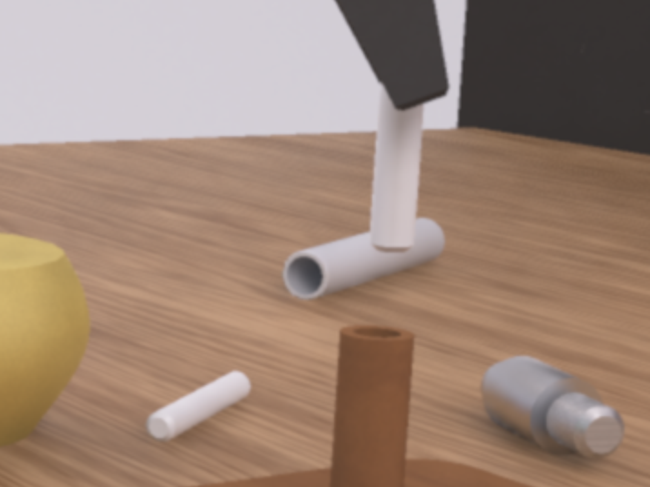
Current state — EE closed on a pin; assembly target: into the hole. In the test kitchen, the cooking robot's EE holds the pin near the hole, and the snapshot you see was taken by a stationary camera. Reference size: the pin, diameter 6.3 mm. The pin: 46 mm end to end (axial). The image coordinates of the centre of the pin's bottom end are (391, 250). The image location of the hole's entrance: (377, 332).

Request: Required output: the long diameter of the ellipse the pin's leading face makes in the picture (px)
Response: 30

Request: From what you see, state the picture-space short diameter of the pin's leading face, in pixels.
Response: 6

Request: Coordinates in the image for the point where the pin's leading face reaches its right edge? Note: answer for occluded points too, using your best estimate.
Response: (406, 250)

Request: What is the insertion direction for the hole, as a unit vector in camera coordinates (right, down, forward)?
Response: [-0.02, 0.98, 0.19]

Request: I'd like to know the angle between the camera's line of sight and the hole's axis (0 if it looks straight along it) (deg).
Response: 79

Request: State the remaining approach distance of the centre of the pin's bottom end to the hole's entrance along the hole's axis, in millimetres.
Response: 10.4 mm

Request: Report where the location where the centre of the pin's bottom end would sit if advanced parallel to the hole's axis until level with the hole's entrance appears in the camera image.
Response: (386, 320)

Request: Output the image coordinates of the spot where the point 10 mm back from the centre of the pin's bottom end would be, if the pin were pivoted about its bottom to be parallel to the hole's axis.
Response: (395, 181)

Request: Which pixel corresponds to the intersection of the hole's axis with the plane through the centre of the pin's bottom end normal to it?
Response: (381, 260)

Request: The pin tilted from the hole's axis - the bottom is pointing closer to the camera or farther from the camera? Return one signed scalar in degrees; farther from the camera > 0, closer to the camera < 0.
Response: 2

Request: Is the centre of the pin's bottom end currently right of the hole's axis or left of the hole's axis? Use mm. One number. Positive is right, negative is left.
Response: 1.2

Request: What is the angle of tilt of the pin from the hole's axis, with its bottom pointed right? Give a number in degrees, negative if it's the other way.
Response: 0

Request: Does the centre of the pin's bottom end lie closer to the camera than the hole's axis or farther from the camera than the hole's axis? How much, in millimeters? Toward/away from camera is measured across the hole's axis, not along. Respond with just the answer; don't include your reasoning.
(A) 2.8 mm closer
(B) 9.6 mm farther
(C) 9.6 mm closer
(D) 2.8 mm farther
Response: B
